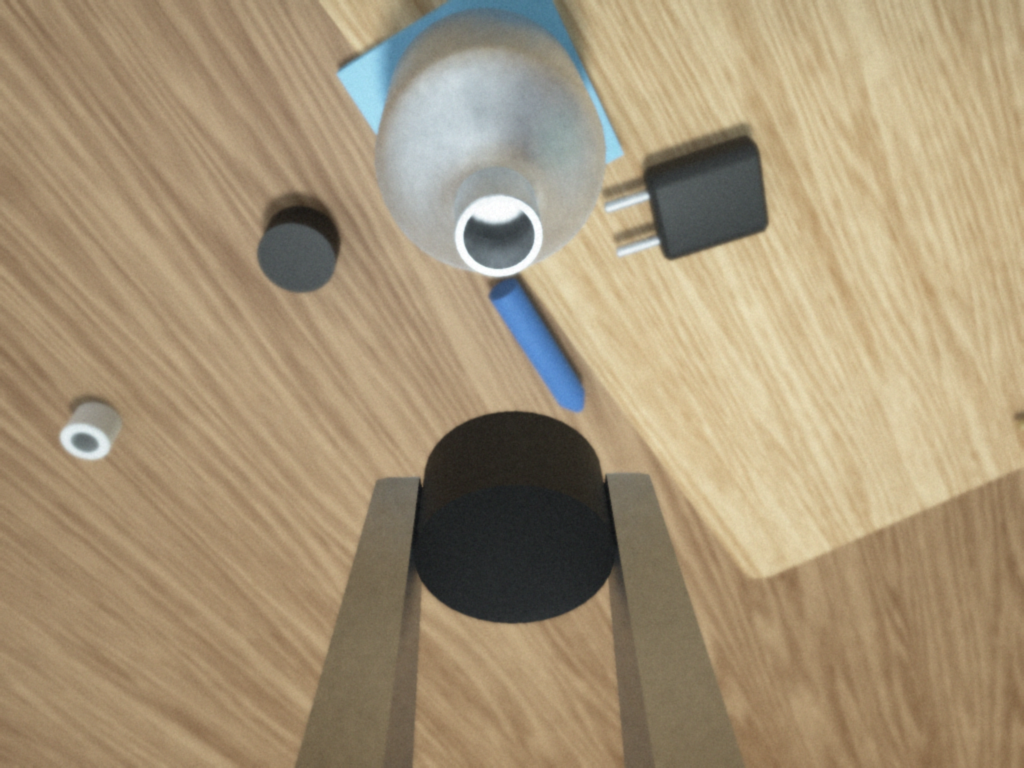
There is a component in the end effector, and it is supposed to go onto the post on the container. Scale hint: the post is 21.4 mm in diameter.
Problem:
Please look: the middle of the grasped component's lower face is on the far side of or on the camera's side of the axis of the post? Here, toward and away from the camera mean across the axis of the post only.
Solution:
Far side

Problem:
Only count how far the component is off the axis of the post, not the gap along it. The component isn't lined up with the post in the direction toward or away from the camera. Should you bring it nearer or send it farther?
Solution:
Nearer

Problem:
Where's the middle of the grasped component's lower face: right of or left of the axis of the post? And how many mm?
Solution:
2 mm left

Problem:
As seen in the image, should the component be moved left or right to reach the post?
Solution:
Right

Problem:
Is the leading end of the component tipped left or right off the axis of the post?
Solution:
Right

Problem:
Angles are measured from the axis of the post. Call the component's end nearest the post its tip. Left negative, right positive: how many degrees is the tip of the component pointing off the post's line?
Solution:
3°

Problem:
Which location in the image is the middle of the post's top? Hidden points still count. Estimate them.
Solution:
(499, 237)

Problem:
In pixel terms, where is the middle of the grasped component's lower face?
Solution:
(513, 480)

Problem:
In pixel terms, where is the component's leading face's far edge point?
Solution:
(519, 542)

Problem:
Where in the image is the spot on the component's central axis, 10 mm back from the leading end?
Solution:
(513, 527)

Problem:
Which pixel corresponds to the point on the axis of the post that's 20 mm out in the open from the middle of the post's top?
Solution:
(503, 276)

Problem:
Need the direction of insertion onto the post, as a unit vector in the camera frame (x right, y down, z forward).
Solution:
[-0.06, -0.59, 0.81]

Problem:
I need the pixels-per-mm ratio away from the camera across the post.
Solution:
3.8

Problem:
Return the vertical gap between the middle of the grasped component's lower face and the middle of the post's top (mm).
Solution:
81

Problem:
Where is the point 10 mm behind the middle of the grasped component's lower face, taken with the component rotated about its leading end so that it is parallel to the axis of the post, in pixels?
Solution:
(517, 528)

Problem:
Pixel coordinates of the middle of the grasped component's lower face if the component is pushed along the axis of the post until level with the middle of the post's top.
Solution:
(492, 249)
